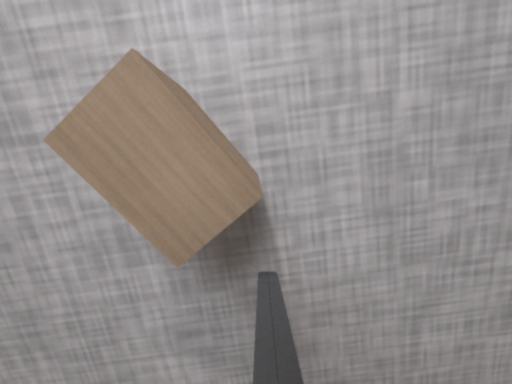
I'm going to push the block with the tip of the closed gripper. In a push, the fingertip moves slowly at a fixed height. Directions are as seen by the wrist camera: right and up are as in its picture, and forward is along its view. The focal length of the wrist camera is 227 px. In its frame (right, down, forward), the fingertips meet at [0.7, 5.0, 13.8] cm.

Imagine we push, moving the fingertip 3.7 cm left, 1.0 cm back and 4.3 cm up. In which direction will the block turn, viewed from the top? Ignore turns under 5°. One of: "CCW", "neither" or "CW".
neither
